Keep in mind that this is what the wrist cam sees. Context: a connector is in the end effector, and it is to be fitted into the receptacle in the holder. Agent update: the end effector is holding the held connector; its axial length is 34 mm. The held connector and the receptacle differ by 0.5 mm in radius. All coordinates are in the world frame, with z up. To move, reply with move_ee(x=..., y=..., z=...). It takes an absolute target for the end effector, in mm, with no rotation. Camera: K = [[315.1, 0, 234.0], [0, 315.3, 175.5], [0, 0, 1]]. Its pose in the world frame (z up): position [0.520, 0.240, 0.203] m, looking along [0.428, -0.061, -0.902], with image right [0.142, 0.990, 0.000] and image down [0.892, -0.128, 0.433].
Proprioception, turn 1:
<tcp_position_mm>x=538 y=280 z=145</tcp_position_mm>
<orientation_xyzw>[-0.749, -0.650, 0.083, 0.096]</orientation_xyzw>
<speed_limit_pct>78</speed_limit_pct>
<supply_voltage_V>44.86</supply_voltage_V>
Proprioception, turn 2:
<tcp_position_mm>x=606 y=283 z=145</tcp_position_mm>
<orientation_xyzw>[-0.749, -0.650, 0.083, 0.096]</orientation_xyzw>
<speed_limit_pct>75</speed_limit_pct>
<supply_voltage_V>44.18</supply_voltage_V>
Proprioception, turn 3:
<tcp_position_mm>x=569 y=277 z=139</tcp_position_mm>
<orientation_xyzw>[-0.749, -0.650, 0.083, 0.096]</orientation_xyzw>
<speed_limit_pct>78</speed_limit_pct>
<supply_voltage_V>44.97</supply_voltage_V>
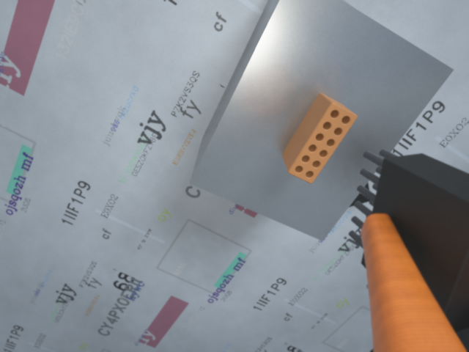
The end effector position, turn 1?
x=538 y=280 z=145

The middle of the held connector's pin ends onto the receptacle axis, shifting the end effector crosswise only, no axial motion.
move_ee(x=567, y=274, z=139)
